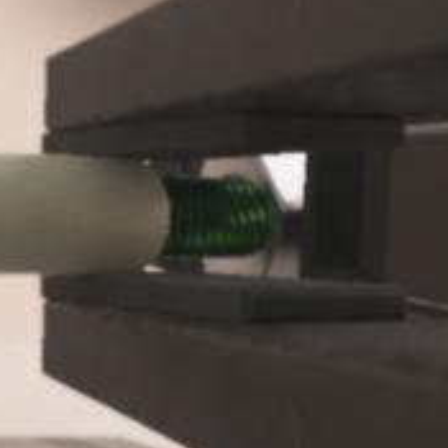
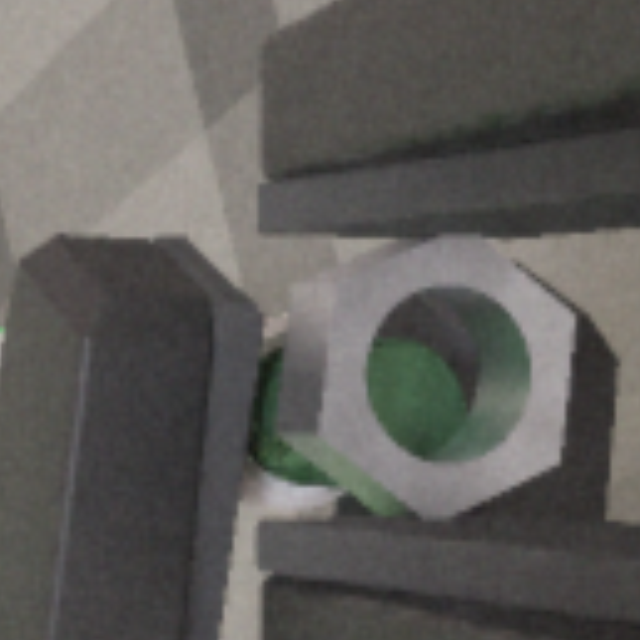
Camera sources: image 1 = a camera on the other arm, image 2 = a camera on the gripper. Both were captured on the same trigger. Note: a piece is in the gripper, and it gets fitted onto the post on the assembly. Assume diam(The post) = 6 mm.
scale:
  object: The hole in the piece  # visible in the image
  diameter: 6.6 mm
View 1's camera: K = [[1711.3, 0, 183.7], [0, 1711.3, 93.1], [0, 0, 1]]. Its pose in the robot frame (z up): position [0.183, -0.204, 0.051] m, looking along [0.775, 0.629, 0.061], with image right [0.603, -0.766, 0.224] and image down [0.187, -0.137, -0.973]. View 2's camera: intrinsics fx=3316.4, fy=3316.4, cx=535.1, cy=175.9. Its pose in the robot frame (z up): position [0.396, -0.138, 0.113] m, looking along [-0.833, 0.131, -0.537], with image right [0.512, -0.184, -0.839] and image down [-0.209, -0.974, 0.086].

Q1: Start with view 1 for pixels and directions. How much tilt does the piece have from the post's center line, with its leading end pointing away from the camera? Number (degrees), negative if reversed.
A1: 0
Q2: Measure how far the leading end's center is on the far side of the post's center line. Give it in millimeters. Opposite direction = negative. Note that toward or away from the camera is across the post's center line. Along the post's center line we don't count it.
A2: 1.6
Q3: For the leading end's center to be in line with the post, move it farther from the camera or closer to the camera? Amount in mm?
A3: Closer, 1.6 mm
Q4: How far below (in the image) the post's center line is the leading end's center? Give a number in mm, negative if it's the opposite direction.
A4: -0.1
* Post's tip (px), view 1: [245, 218]
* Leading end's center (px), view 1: [232, 216]
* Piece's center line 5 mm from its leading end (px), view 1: [279, 217]
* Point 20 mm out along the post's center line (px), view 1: [418, 222]
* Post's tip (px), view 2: [398, 415]
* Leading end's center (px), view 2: [398, 374]
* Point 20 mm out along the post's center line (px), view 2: [625, 421]
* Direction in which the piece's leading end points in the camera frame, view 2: [-0.40, 0.05, 0.91]
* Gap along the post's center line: 0.2 mm
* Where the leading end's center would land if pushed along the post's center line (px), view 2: [396, 374]
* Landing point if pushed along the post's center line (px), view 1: [231, 216]
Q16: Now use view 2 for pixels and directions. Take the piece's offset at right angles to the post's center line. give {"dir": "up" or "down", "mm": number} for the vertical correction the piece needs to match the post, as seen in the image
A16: {"dir": "down", "mm": 1.6}
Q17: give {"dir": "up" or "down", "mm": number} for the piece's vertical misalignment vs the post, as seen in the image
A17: {"dir": "up", "mm": 1.6}
